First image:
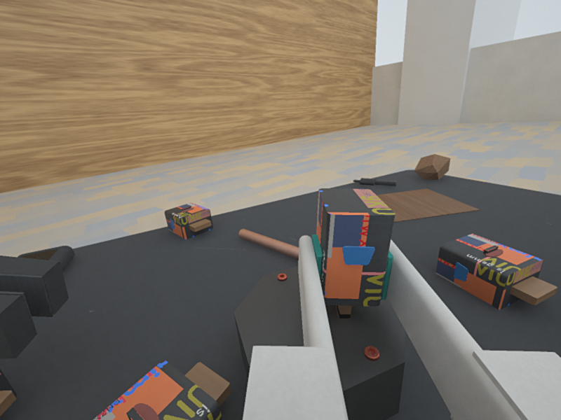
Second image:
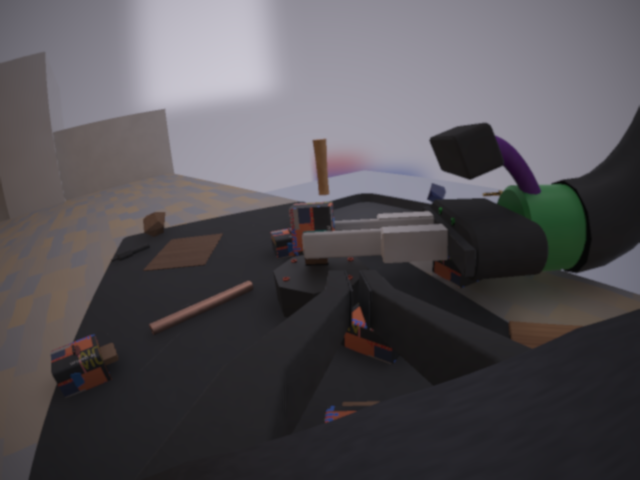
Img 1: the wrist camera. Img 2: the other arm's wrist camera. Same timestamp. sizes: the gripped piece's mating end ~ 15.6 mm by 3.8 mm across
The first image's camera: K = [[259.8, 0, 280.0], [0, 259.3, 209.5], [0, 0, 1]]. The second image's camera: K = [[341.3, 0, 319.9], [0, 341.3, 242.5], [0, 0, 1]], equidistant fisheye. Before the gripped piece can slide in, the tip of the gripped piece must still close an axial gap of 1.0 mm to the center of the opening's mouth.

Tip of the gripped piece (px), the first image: (341, 300)
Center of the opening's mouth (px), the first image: (341, 302)
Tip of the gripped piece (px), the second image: (316, 262)
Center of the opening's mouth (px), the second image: (316, 264)
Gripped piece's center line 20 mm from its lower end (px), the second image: (314, 234)
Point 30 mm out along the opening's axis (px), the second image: (312, 222)
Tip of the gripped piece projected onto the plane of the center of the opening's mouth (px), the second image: (316, 264)
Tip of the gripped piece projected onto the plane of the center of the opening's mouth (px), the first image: (341, 302)

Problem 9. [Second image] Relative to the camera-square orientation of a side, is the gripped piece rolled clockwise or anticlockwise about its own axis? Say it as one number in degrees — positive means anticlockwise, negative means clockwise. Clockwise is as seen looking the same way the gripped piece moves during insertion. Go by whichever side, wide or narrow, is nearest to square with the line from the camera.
-9

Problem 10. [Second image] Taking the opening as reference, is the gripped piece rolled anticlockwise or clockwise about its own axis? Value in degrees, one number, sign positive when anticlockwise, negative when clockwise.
0

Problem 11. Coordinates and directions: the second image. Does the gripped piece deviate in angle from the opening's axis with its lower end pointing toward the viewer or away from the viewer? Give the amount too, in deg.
5 deg toward

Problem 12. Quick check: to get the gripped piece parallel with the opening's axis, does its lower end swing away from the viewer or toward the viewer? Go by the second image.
Away

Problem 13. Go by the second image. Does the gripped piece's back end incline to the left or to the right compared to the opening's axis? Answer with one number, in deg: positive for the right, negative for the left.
0
